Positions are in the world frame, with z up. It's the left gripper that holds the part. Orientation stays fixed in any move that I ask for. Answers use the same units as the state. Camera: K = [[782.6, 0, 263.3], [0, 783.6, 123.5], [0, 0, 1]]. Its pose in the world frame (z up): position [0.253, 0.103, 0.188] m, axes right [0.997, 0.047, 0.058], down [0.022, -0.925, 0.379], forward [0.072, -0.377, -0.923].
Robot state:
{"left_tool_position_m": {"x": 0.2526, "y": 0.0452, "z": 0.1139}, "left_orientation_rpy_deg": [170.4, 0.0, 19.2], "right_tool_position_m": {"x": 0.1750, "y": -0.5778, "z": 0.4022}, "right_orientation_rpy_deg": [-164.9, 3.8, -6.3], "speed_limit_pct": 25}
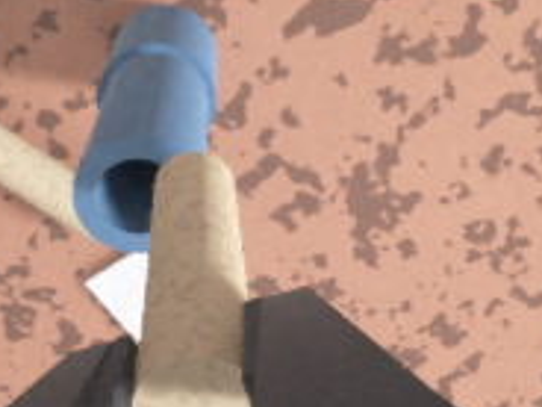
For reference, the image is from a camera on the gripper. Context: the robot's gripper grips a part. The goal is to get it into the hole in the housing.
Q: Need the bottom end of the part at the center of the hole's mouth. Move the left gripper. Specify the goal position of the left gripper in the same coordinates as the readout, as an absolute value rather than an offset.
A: {"x": 0.2437, "y": 0.0406, "z": 0.1092}
